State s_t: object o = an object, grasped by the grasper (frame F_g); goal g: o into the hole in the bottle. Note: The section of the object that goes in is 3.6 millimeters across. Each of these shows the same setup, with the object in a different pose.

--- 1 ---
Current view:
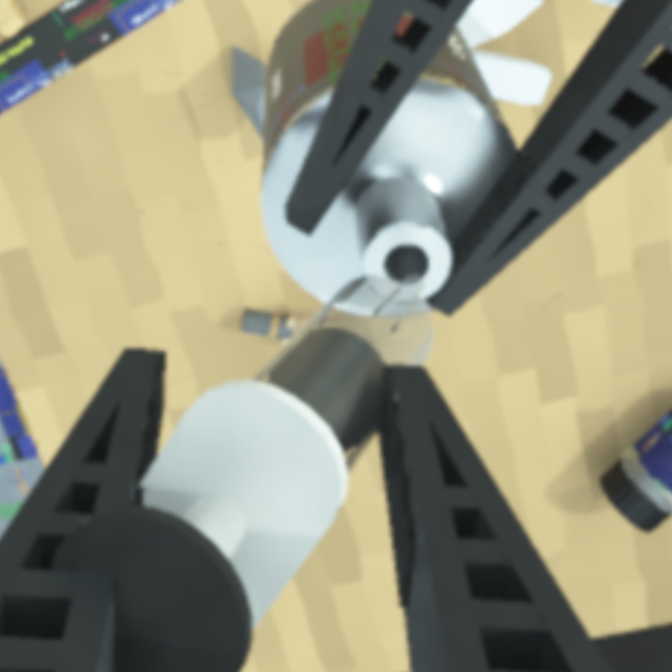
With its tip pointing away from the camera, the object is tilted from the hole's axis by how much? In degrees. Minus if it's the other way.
14
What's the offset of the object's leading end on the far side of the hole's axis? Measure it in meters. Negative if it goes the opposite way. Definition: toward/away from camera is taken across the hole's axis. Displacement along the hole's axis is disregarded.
-0.0018
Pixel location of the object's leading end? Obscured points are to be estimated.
(415, 283)
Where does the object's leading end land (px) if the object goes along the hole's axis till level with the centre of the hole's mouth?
(408, 252)
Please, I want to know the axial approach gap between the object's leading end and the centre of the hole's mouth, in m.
0.0099 m

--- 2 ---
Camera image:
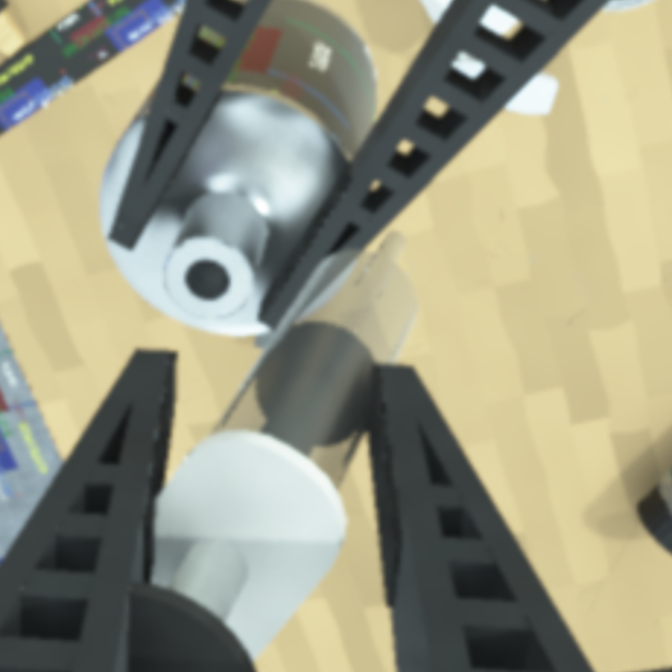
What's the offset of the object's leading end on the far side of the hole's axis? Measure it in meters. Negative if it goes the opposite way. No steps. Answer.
-0.0132
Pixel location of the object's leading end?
(395, 239)
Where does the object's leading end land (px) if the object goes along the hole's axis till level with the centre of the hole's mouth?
(395, 237)
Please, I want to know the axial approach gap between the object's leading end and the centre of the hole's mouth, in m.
0.0006 m

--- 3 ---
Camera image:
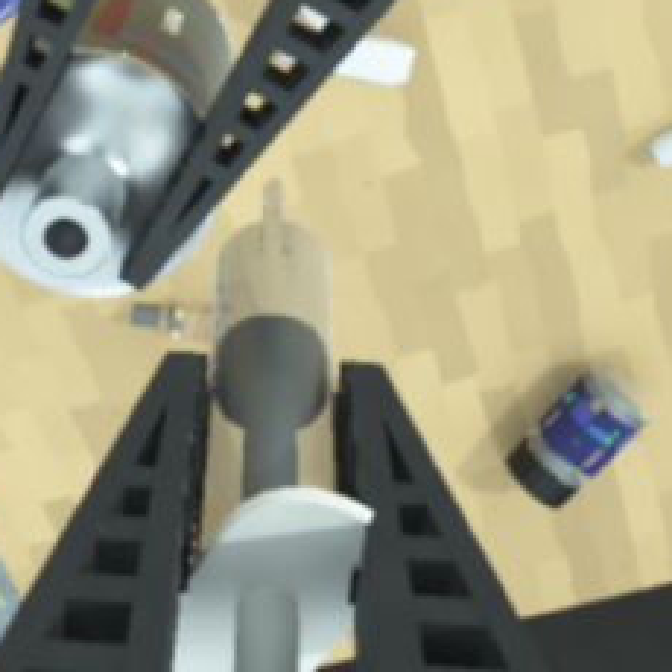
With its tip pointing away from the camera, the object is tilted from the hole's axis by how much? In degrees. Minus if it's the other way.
-8
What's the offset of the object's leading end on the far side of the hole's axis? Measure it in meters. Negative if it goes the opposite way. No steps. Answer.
-0.0175
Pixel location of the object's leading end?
(275, 186)
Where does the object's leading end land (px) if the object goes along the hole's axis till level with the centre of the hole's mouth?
(275, 172)
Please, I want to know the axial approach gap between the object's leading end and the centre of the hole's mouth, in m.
0.0052 m

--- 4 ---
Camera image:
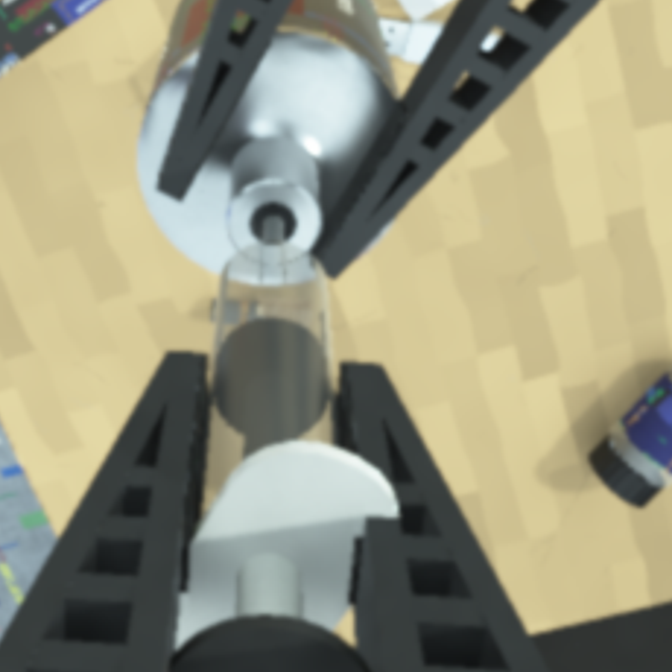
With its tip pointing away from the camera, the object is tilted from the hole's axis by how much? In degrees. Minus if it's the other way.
0
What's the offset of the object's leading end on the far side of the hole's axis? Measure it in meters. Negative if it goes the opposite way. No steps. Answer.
0.0000
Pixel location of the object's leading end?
(273, 224)
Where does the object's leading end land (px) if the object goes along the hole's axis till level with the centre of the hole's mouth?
(273, 224)
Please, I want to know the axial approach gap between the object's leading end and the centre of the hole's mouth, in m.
0.0002 m

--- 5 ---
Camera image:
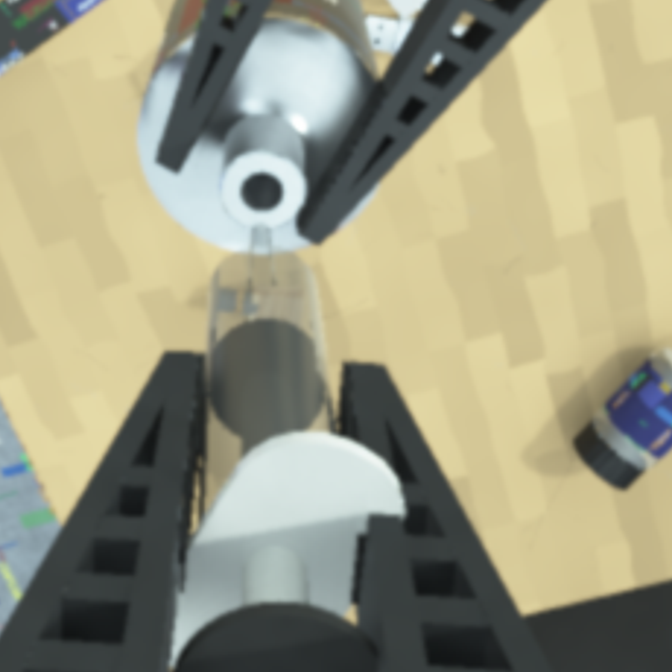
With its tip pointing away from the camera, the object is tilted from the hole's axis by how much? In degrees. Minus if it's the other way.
1
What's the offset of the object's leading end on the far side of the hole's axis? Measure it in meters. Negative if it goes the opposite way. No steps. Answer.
-0.0013
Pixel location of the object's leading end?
(260, 231)
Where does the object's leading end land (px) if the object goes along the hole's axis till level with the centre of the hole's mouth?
(261, 184)
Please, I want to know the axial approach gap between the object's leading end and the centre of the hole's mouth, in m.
0.0175 m

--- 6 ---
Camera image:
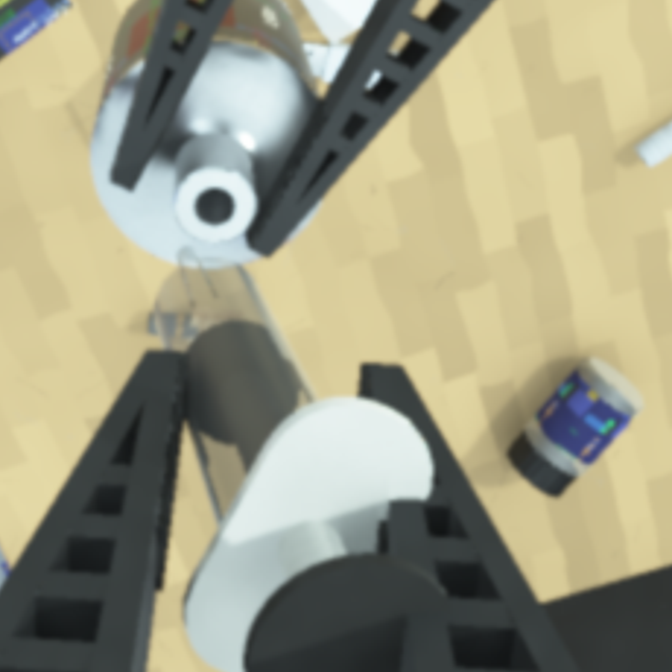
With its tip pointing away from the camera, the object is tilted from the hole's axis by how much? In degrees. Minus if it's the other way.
4
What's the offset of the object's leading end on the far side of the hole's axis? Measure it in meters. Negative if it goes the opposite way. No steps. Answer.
-0.0031
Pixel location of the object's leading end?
(185, 255)
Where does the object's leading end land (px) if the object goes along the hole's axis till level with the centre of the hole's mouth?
(186, 189)
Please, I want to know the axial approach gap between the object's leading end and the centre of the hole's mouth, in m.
0.0255 m
